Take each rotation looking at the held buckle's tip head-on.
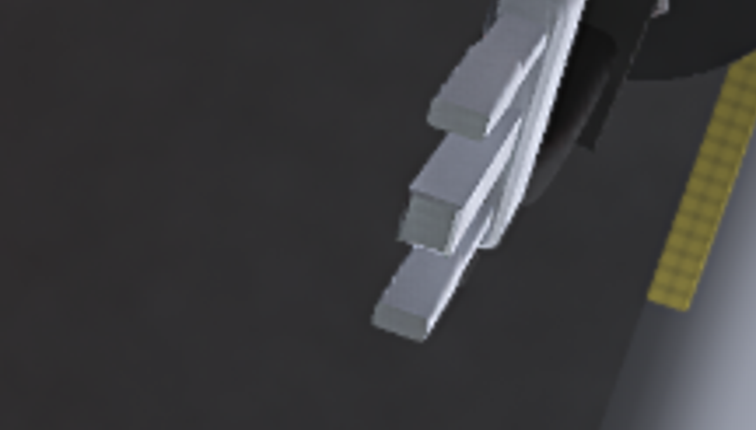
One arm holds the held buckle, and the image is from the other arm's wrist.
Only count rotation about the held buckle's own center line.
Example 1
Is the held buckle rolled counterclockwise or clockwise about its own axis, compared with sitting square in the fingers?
counterclockwise

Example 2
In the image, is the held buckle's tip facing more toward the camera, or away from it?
toward
